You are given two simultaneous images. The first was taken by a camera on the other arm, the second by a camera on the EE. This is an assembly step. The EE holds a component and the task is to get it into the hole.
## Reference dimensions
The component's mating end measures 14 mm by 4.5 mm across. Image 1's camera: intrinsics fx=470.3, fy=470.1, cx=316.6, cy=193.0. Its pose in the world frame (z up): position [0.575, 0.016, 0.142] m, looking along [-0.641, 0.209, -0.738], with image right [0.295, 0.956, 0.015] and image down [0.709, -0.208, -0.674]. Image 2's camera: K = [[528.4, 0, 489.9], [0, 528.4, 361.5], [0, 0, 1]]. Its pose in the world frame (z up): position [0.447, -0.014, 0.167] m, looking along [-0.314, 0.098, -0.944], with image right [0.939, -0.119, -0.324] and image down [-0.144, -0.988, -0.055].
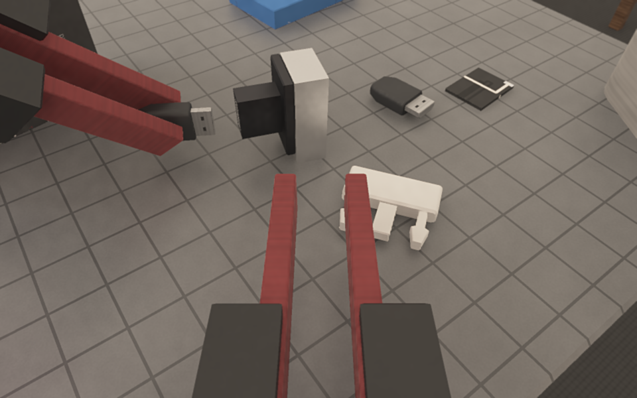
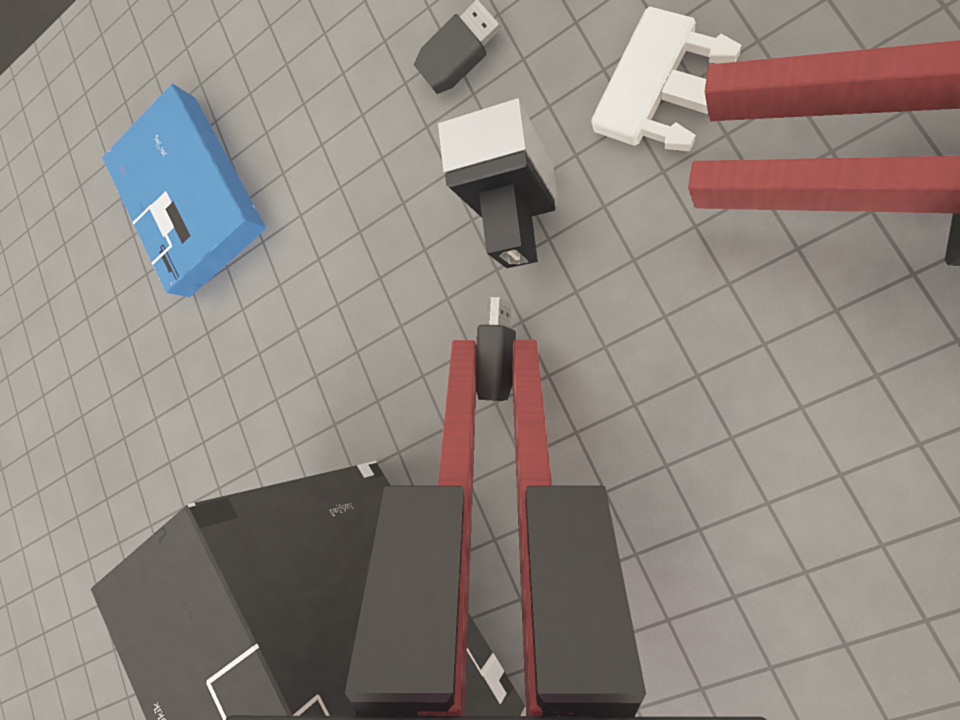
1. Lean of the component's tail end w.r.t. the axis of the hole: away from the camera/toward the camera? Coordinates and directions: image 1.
Away
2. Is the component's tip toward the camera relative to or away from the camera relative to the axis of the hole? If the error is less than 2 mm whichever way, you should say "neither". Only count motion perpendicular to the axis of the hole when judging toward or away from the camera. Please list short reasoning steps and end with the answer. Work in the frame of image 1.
Image 1: tip at (213, 120), hole at (237, 114)
Image 2: tip at (499, 300), hole at (513, 257)
Let g be the gap along the axis, d the offset away from image 1's camera, and s the offset downward in image 1
s ≈ 0.7 mm
In image 1 it looks 11.5 mm out along the axis: 1.0 g + 0.08 d = 11.5
In image 2 it looks -6.4 mm across the axis (right is positive): -0.61 d + 0.79 s = -6.4
Solving: g = 10.6 mm, d = 11.4 mm
=> Away
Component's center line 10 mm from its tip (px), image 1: (191, 121)
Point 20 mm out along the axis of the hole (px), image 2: (521, 321)
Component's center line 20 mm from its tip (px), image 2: (495, 361)
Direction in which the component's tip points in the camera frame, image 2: [0.06, -1.00, 0.04]
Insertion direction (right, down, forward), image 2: [-0.12, -0.99, 0.10]
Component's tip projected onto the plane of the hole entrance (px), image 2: (495, 268)
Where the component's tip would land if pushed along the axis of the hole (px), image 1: (236, 116)
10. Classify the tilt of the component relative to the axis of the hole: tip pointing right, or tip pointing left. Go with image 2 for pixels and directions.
Right
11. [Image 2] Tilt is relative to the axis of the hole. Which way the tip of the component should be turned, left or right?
It should be turned to the left.
